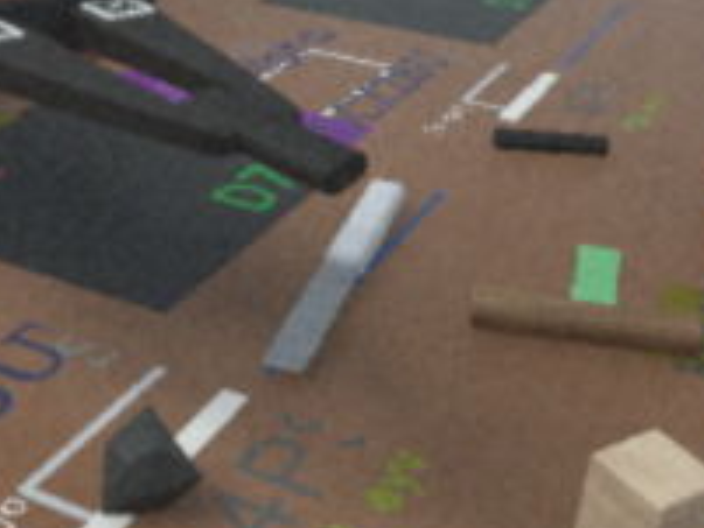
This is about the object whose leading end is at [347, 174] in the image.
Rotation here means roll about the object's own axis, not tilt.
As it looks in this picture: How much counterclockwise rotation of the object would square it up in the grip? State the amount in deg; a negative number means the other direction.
-14.1
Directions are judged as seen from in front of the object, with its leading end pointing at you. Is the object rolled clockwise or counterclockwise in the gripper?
Counterclockwise
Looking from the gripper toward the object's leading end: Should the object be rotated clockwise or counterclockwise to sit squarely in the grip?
Counterclockwise
